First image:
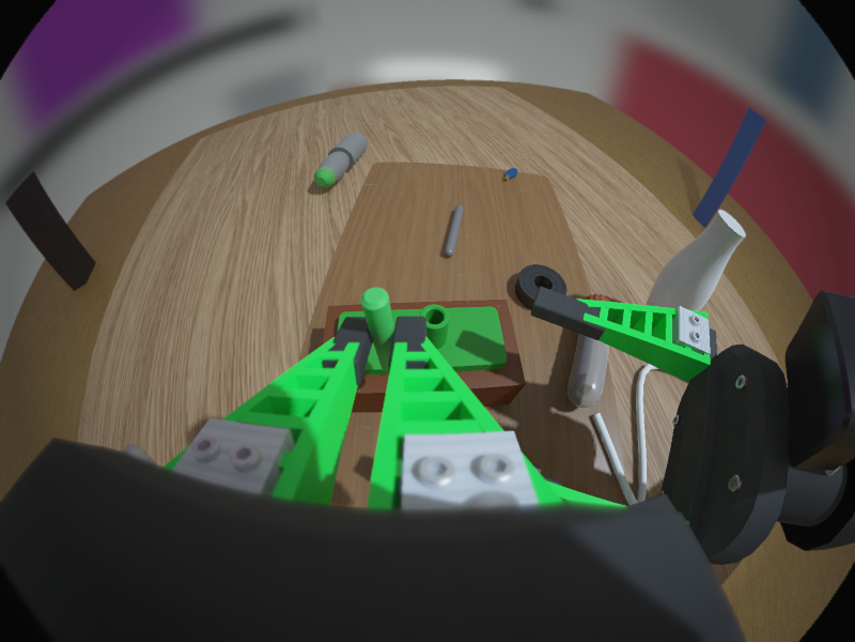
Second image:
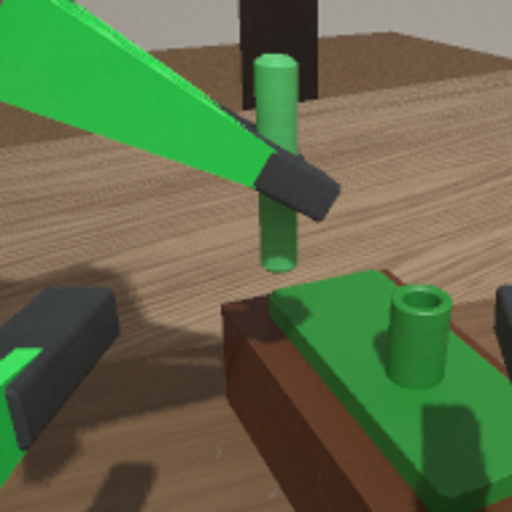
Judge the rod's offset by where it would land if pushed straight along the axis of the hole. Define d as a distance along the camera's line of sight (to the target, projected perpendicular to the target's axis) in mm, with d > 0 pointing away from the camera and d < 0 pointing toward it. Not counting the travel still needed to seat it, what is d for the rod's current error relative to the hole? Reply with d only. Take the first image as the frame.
-23.3
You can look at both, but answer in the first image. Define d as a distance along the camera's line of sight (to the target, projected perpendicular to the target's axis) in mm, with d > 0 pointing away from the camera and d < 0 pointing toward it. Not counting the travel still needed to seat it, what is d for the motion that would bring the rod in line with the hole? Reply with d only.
23.3
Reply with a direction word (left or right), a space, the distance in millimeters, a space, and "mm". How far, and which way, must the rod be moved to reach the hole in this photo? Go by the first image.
right 18.5 mm
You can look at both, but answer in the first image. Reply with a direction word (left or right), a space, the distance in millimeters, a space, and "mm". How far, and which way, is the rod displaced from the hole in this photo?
left 18.5 mm
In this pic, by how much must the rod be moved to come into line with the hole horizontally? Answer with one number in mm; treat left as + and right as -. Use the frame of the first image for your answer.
-18.5 mm
